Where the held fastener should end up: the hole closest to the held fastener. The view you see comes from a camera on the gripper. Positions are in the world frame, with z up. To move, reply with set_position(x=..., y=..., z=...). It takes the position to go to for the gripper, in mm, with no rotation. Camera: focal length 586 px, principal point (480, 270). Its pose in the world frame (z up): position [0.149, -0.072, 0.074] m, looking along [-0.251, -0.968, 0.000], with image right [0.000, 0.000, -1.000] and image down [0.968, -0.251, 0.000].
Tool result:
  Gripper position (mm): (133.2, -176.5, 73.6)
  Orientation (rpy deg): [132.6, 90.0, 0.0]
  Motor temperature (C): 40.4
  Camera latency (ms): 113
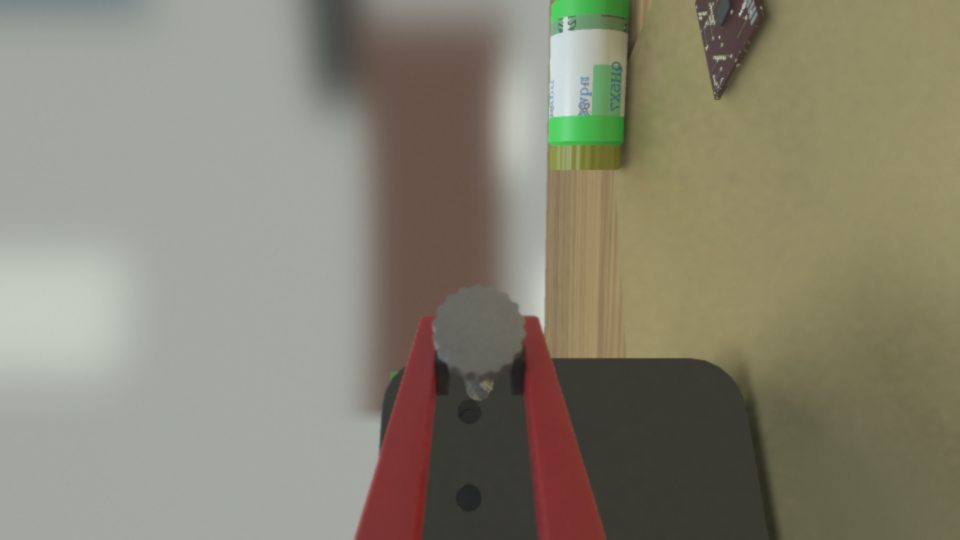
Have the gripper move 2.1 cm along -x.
set_position(x=112.2, y=-176.5, z=73.6)
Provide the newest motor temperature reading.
40.4 C
